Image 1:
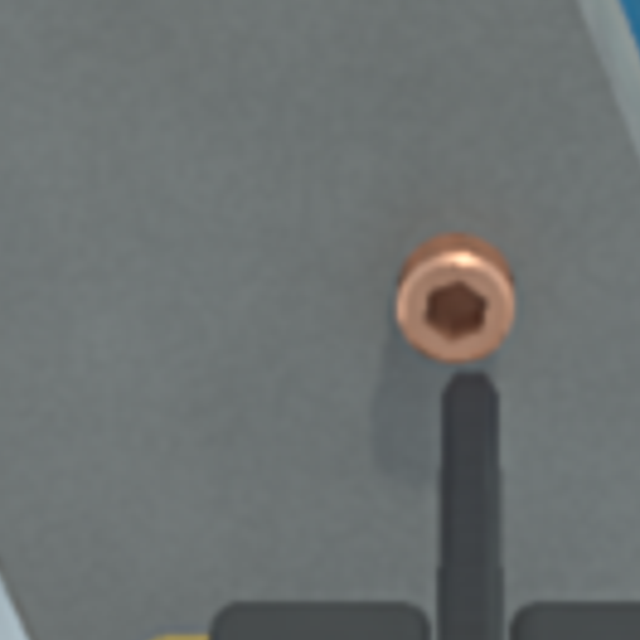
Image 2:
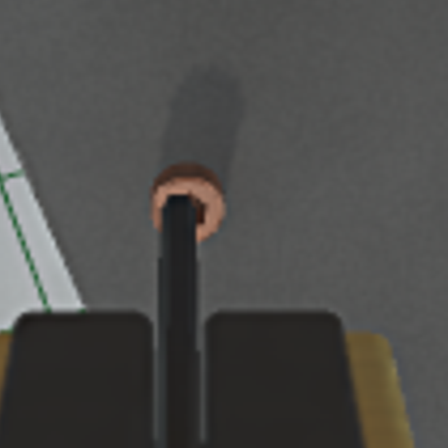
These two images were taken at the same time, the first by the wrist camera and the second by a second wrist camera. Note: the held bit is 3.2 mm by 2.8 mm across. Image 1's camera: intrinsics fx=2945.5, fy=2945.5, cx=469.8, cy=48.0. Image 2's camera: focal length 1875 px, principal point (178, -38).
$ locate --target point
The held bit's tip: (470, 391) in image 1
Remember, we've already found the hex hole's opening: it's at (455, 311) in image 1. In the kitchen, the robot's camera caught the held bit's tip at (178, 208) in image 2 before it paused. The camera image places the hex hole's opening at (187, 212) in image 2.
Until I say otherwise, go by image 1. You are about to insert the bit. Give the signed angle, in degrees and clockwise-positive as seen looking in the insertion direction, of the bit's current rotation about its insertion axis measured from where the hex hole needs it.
+21°

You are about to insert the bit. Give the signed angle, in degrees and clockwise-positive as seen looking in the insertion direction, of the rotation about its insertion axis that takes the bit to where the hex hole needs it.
-21°

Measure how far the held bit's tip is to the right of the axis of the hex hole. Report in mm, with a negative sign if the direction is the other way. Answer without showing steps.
0.9

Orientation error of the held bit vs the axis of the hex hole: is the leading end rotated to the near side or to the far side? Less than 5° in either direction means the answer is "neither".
neither

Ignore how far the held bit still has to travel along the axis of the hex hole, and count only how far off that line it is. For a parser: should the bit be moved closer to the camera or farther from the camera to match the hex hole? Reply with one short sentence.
It should be moved closer to the camera.

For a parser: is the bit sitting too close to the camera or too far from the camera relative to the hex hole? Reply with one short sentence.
It is too far from the camera.
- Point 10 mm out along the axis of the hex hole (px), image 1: (454, 376)
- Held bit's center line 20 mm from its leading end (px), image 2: (178, 308)
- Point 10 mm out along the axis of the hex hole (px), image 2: (187, 257)
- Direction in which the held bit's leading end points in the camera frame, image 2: [0.00, -0.27, 0.96]
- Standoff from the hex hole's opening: 5.5 mm
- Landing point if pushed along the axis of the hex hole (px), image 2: (178, 184)
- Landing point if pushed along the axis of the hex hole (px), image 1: (470, 355)
